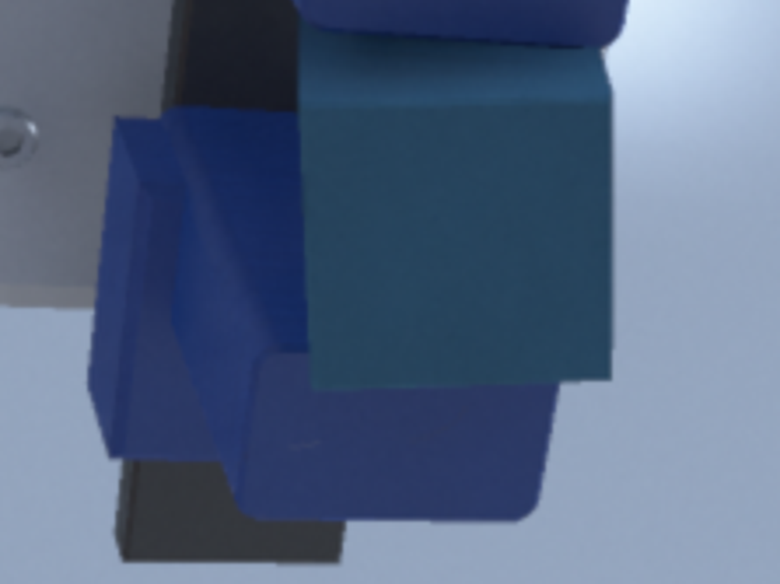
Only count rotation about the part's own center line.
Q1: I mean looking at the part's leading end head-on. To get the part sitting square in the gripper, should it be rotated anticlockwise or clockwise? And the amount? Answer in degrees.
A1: 9° clockwise

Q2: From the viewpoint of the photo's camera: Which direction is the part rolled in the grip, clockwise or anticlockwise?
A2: anticlockwise
